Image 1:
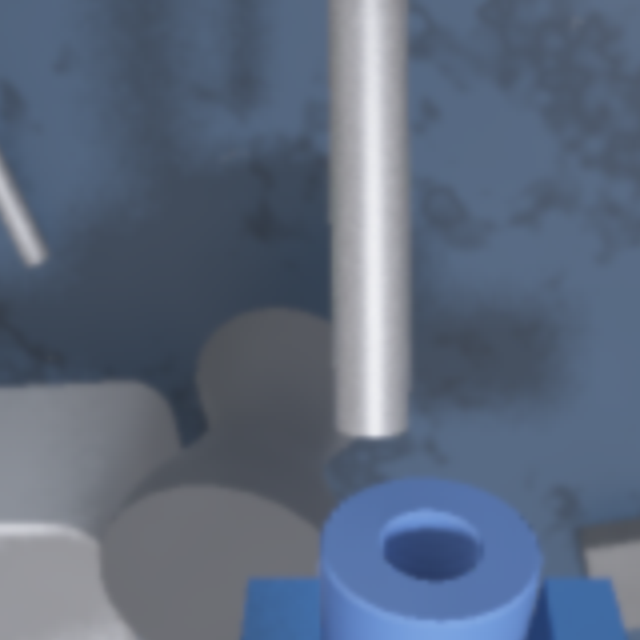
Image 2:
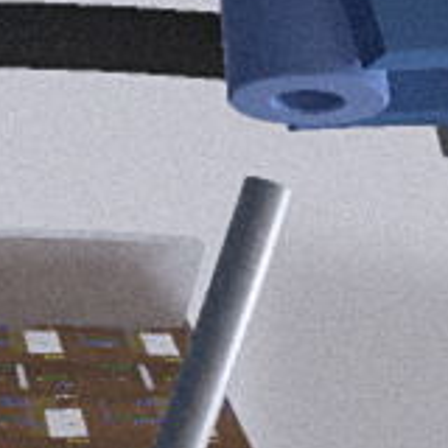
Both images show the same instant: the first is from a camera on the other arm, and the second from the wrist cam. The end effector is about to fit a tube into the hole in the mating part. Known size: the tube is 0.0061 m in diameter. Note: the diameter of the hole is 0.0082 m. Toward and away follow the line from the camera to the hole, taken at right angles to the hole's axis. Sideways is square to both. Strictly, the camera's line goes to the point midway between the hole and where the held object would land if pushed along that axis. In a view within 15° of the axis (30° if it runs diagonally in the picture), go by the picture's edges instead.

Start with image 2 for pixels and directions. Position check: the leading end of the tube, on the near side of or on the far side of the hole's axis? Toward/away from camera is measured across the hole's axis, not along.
far side

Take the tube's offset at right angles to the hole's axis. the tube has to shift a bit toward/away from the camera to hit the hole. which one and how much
toward, 3.8 mm

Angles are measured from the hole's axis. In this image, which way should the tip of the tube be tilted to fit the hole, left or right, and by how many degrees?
Left, 19 degrees

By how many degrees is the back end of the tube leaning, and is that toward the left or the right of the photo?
19°, toward the left.
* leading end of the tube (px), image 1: (371, 425)
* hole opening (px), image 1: (431, 544)
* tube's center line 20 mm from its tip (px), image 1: (369, 179)
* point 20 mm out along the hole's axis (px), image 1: (452, 342)
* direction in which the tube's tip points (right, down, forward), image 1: [0.02, 0.94, 0.33]
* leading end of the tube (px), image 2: (268, 187)
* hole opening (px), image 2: (308, 102)
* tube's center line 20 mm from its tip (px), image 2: (217, 340)
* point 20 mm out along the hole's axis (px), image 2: (316, 268)
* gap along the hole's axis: 9.6 mm
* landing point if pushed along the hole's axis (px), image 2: (264, 112)
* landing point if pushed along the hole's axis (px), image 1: (365, 515)
